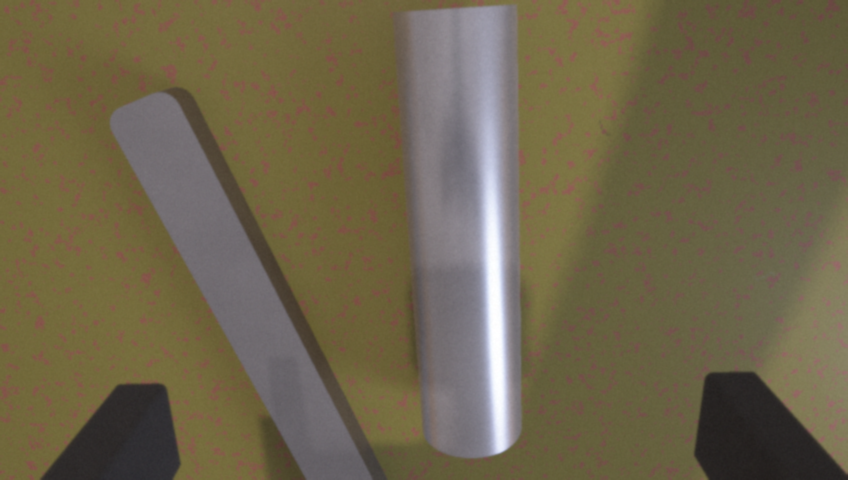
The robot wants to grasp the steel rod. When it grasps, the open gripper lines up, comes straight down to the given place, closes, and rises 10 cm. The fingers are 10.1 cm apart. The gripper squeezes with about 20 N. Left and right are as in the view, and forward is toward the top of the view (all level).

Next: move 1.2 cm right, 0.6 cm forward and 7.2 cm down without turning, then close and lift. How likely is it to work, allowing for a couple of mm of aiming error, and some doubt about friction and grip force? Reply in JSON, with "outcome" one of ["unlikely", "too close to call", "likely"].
{"outcome": "unlikely"}

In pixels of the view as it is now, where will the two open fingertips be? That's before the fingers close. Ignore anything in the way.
(301, 259) and (642, 251)
